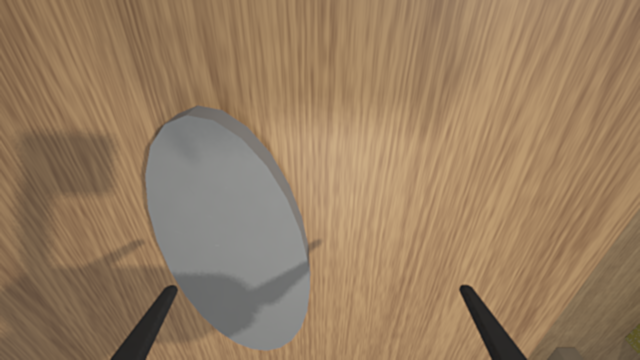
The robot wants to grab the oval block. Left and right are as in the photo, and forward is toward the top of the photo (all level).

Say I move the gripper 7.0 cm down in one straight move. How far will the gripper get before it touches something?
About 5.5 cm

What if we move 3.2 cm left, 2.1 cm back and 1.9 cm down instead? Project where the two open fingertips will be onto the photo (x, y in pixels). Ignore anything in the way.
[139, 282] and [364, 282]

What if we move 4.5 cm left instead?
[57, 288] and [340, 288]
